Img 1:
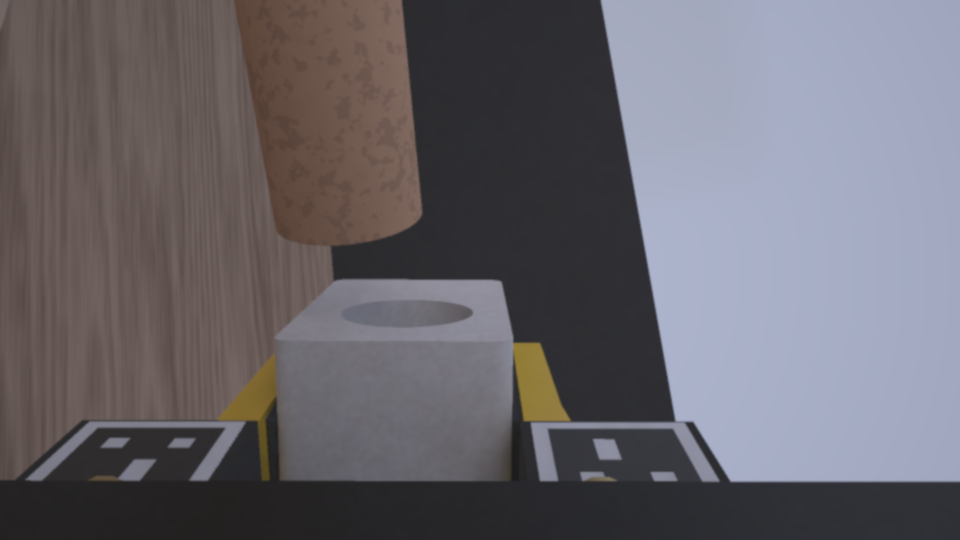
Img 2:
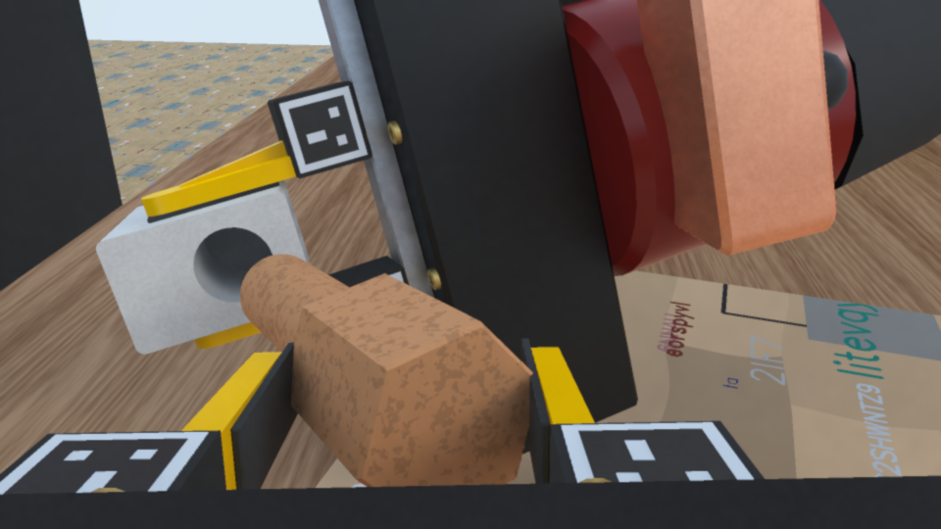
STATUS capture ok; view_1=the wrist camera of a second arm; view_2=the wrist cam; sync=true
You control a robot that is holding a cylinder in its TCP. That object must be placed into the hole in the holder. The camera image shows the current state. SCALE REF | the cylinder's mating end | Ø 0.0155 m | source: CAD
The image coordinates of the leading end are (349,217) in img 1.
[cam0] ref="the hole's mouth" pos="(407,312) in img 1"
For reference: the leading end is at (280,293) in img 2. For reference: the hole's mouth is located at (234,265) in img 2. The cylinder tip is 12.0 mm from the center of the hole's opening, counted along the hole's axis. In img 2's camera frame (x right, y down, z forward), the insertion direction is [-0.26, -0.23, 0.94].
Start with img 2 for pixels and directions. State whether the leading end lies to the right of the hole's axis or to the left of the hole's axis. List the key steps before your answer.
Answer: Leading end at (280,293), hole at (234,265)
Gap along the axis ≈ 12.0 mm
Pushed straight in, it lands at (279,278)
Its miss has a component of 44.3 px right
Scale that way ≈ 5.03 px/mm
Offset = 44.3 / 5.03 = 8.8 mm
Answer: Right
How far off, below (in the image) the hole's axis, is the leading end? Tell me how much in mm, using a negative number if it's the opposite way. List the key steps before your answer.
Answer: Leading end at (280,293), hole at (234,265)
Gap along the axis ≈ 12.0 mm
Pushed straight in, it lands at (279,278)
Its miss has a component of 15.6 px toward the bottom of the picture
Scale that way ≈ 4.7 px/mm
Offset = 15.6 / 4.7 = 3.3 mm
Answer: 3.3
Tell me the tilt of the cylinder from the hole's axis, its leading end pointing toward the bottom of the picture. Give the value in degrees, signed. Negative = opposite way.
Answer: 0
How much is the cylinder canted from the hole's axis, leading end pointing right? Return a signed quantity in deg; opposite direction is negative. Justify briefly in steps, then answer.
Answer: Leading end at (280,293)
50 mm back along its center line: (389,377)
If it were straight, that would be at (285,393)
The difference has a component of 105.8 px right
At about 7.56 px/mm, that's 105.8 / 7.56 = 14.0 mm
Its back end leans asin(14.0 / 50) = 16° that way, so its leading end points left
Answer: -16
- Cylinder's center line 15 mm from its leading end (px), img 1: (329,74)
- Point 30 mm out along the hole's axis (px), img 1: (404,52)
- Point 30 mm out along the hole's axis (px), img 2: (226,306)
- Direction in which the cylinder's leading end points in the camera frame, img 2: [-0.52, -0.20, 0.83]
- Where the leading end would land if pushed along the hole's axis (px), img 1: (352,326)
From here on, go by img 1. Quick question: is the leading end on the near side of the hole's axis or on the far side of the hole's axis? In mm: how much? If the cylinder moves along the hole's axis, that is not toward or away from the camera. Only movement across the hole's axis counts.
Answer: Near side, 7.0 mm
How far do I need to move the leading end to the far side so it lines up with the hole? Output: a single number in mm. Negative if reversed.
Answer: 7.0
